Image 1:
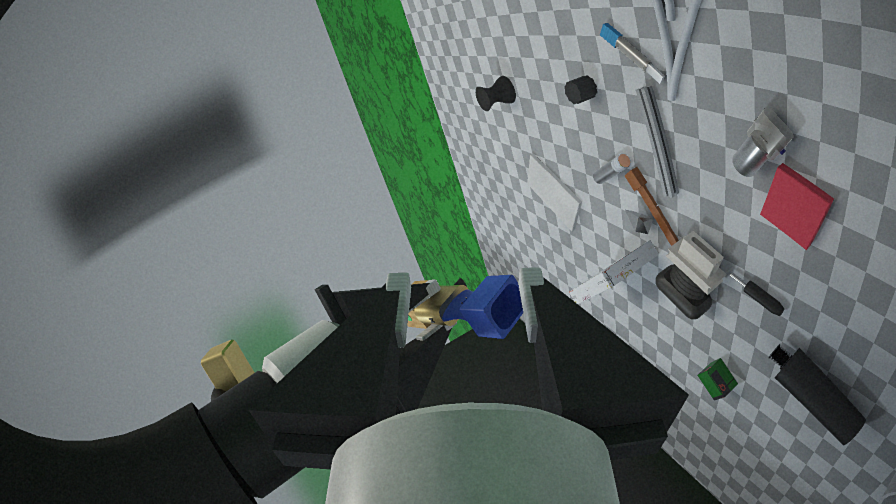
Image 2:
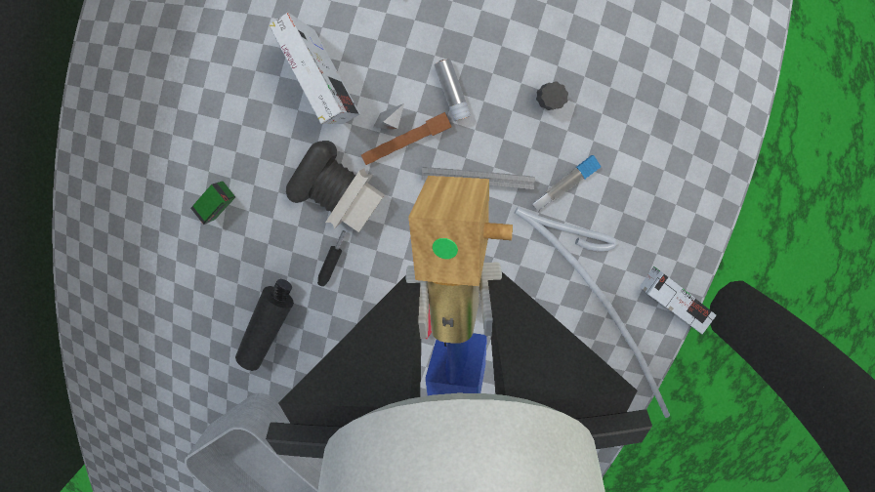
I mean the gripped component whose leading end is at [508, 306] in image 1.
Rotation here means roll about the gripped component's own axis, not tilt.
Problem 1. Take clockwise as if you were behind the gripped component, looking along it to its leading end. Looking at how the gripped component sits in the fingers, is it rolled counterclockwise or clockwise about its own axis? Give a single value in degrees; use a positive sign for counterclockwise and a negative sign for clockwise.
-11
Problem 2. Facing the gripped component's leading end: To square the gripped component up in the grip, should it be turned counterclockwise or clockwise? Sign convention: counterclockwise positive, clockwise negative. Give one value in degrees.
-11
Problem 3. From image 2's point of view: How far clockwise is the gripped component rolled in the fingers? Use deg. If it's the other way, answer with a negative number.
11
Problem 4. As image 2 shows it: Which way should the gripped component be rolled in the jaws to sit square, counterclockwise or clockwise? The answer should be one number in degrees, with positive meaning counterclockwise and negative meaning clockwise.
11
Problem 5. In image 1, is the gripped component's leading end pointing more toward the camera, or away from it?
toward
